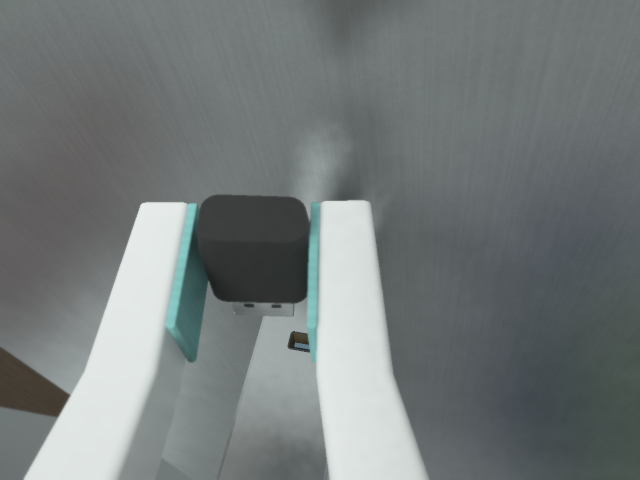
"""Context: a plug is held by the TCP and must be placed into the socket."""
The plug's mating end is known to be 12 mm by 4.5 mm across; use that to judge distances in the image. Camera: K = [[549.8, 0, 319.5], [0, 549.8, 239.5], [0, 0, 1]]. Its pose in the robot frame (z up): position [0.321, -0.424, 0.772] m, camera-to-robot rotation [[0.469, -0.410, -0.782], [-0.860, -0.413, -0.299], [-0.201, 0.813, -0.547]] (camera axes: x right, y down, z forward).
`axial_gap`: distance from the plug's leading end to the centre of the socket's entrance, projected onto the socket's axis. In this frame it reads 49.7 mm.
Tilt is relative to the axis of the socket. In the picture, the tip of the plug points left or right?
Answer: left
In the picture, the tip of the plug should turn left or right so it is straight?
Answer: right
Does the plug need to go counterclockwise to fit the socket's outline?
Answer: No
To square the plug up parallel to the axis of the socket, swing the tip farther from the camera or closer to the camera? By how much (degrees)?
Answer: Closer, 6°
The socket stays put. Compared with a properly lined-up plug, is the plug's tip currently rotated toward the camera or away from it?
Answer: The tip is rotated 6° away from the camera.
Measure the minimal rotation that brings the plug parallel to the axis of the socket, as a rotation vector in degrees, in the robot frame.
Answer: [-2, 4, 5]
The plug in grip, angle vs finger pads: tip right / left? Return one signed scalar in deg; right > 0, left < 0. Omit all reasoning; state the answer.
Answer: -4
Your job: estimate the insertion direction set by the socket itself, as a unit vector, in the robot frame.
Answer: [-0.86, -0.51, 0.00]
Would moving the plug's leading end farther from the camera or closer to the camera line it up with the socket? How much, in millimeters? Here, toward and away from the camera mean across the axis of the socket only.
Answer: Farther, 11.9 mm
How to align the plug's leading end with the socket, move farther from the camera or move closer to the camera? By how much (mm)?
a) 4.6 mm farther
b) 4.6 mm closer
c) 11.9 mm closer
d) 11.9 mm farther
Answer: d
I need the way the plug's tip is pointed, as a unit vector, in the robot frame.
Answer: [-0.90, -0.43, -0.07]
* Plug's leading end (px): (265,306)
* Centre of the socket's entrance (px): (311,343)
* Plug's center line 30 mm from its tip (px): (254,233)
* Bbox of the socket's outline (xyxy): [288, 332, 333, 354]
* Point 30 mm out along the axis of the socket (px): (304,294)
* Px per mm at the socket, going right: 3.4
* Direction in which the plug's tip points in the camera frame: [-0.03, 0.49, 0.87]
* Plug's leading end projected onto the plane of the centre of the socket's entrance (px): (286,388)
